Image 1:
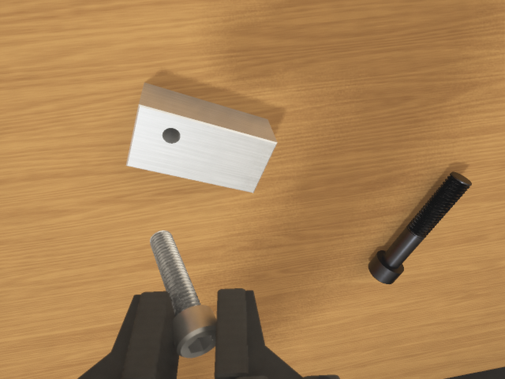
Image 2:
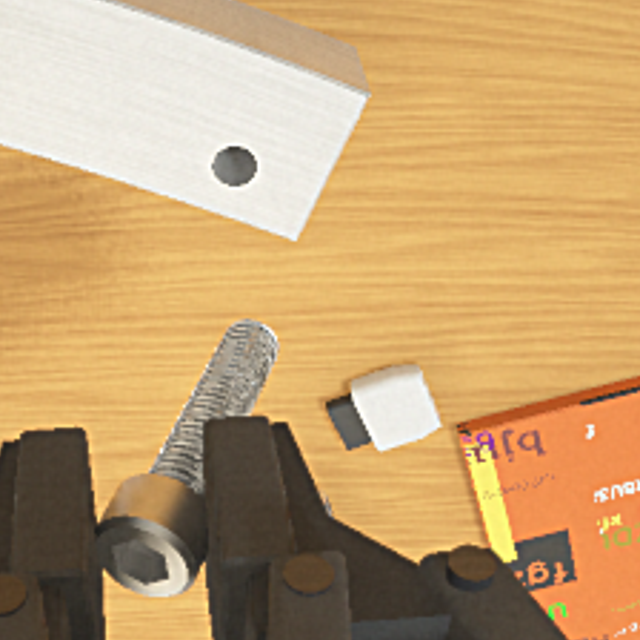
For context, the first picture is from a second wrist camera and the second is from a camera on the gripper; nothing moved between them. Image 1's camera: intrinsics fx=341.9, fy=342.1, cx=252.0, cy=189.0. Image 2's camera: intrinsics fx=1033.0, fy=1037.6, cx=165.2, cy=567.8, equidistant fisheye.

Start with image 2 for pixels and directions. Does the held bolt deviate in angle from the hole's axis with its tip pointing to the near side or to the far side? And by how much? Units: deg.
0°
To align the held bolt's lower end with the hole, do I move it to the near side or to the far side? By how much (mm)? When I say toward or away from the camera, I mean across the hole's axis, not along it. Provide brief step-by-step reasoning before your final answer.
Image 2: tip at (252,341), hole at (234,166)
Image 1: tip at (160,238), hole at (171,135)
Let g be the gap along the axis, d the offset away from image 2's camera, and s the offset to the right in image 2
s ≈ 2.4 mm
In image 2 it looks 23.9 mm out along the axis: 0.43 g + 0.9 d - 0.01 s = 23.9
In image 1 it looks 35.8 mm out along the axis: 0.48 g - 0.86 d + 0.19 s = 35.8
Solving: g = 65.3 mm, d = -4.6 mm
Final answer: far side, 4.6 mm
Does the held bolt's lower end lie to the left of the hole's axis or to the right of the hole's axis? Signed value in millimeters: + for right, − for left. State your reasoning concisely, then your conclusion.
Tip at (252,341), hole at (234,166)
Gap along the axis ≈ 65.2 mm
Pushed straight in, it lands at (247,145)
Its miss has a component of 12.9 px right
Scale that way ≈ 5.3 px/mm
Offset = 12.9 / 5.3 = 2.4 mm
Final answer: 2.4
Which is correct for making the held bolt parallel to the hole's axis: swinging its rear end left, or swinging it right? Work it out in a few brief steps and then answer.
Tip at (252,341)
30 mm back along its center line: (179,486)
If it were straight, that would be at (255,493)
The difference has a component of 76.2 px left
At about 8.64 px/mm, that's 76.2 / 8.64 = 8.8 mm
Its rear end leans asin(8.8 / 30) = 17° that way, so its tip points right
Final answer: right
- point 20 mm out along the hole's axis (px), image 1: (170,157)
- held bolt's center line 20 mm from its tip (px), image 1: (176,280)
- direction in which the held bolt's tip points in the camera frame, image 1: [-0.44, -0.55, 0.71]
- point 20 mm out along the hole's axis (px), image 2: (235,215)
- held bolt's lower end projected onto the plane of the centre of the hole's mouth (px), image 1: (167,144)
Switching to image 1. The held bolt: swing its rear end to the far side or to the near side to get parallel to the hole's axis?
far side
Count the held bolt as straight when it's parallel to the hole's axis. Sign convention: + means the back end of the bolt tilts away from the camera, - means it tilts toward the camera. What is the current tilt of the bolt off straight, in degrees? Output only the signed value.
-4
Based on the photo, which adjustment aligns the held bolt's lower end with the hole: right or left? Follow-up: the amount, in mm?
right, 1.4 mm
